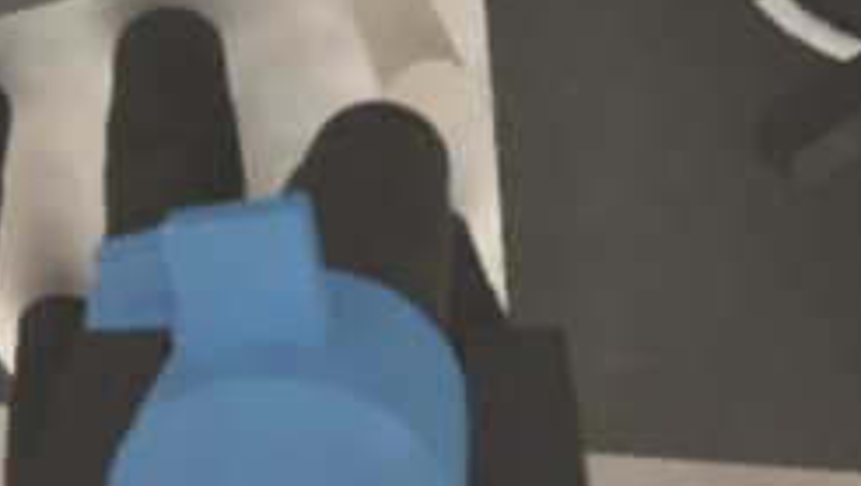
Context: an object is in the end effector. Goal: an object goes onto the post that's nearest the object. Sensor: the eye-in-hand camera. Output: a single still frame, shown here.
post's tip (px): (430, 99)
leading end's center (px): (378, 169)
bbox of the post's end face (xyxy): [384, 60, 474, 137]
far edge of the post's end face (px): (441, 134)
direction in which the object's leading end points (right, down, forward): [0.05, -0.50, 0.87]
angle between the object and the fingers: 14 degrees
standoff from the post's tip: 19 mm
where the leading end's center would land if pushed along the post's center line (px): (358, 102)
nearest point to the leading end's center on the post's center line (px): (456, 164)

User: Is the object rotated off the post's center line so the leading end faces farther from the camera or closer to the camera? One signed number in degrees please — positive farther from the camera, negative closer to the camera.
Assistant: 23

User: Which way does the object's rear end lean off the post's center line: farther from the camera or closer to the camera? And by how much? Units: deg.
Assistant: 23 degrees closer

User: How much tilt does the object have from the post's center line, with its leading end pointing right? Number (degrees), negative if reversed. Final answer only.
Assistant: 8

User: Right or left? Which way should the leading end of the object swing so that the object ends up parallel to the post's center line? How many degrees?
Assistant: 8 degrees left

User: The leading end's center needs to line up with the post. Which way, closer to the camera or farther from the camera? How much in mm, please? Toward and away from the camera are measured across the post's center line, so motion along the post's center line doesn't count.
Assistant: 4 mm farther

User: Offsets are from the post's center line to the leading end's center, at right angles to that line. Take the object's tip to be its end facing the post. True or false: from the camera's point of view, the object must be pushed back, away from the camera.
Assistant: True
